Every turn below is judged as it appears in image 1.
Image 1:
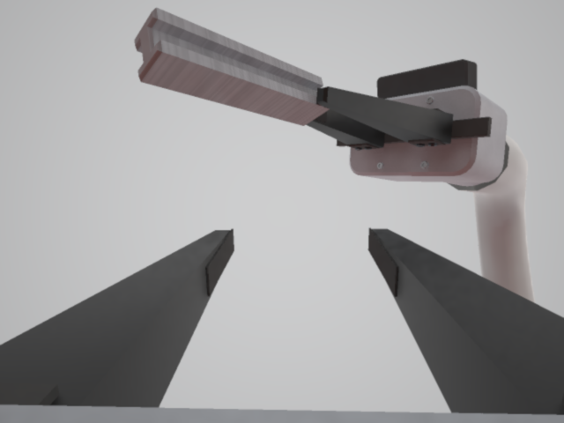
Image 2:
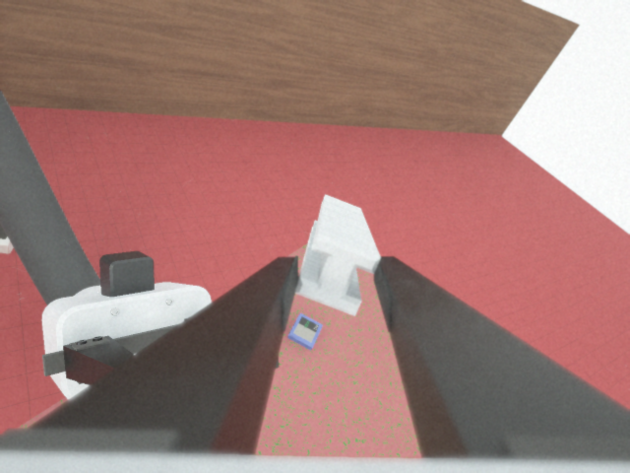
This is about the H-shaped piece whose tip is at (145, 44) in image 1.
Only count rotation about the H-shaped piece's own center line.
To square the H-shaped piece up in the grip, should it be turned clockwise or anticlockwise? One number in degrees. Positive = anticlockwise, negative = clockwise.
-22
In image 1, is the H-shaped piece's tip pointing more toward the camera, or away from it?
Toward
